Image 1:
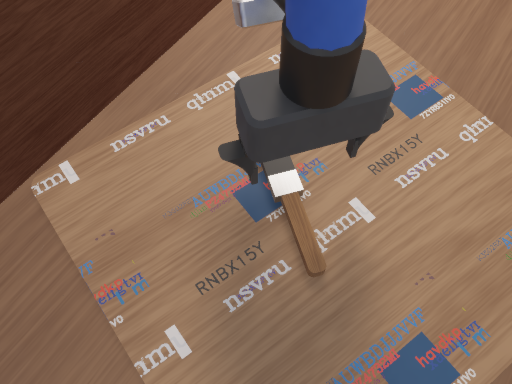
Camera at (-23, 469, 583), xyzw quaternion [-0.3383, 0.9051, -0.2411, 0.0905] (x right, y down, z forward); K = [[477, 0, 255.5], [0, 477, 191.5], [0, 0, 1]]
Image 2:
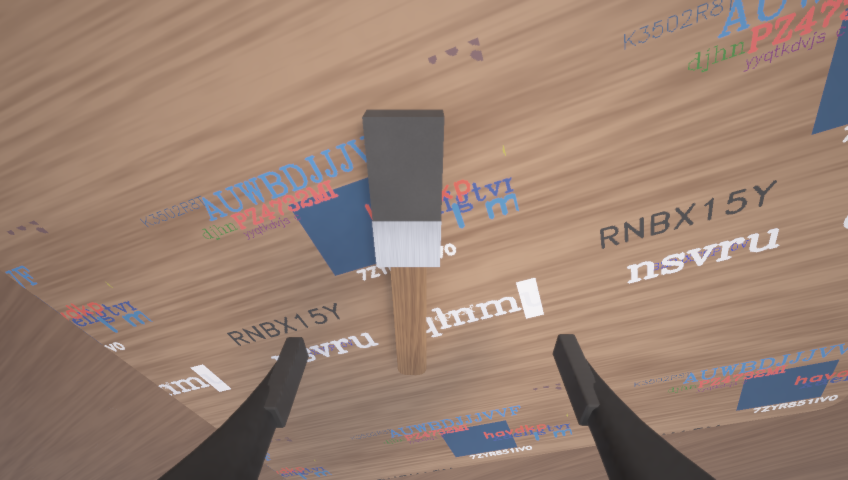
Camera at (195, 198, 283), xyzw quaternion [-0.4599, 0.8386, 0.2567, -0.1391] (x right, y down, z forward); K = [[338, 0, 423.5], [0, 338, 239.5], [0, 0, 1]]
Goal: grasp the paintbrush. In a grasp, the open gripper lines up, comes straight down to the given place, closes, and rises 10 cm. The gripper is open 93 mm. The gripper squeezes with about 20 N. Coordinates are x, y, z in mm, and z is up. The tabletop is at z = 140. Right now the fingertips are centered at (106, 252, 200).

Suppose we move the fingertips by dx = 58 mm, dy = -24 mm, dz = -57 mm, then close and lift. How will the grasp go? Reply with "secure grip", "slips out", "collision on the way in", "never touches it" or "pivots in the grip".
secure grip

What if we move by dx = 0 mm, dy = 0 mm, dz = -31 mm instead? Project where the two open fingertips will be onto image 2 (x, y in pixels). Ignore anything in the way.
(326, 290) and (532, 288)

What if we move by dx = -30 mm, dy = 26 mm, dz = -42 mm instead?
(332, 331) and (503, 329)

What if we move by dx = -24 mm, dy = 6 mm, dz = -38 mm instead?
(352, 314) and (535, 312)

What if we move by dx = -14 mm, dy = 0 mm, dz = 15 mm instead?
(322, 403) and (582, 401)

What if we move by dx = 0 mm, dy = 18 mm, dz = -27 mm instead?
(295, 311) and (498, 309)

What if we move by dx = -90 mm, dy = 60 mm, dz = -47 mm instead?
(355, 395) and (494, 393)

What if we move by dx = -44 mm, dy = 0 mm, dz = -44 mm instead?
(386, 325) and (557, 323)

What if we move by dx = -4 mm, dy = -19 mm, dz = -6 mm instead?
(353, 322) and (600, 319)
